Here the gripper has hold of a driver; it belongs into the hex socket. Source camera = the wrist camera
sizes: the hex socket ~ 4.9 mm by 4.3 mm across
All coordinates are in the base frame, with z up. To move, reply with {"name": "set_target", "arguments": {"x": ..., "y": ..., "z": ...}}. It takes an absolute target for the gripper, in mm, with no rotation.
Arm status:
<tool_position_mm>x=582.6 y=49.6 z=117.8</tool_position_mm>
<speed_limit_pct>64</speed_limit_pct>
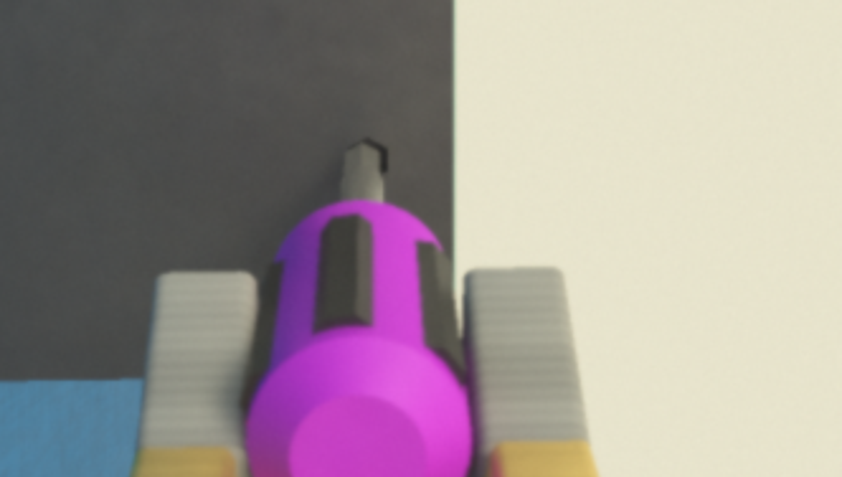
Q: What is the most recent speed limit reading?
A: 64%
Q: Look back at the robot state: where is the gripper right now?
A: x=582.6 y=49.6 z=117.8
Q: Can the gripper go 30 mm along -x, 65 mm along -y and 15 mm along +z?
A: {"name": "set_target", "arguments": {"x": 552.6, "y": -15.4, "z": 132.8}}
